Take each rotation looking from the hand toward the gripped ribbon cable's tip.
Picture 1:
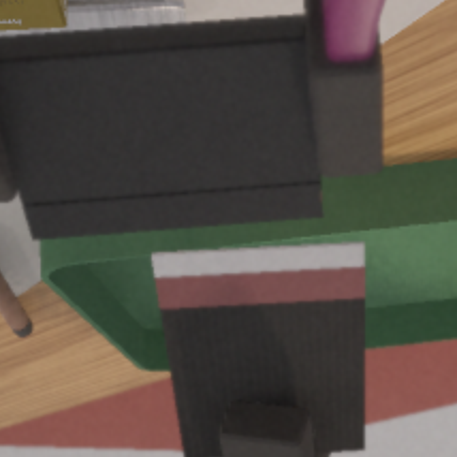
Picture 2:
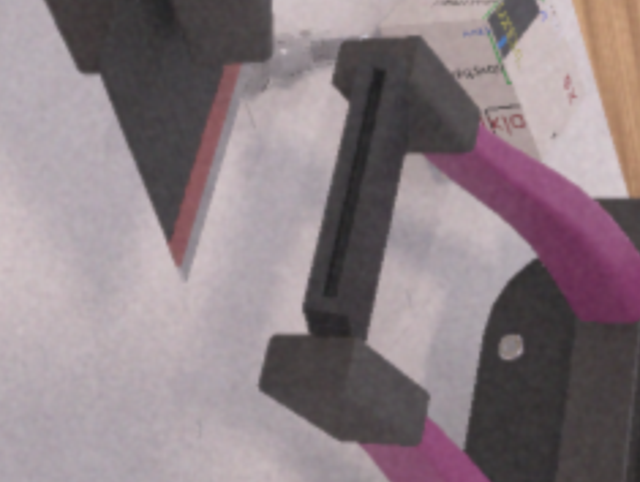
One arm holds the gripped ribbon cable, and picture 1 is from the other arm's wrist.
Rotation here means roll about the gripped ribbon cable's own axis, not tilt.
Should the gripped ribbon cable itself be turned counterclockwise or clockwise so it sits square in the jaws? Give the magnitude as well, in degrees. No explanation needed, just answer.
counterclockwise, 15°
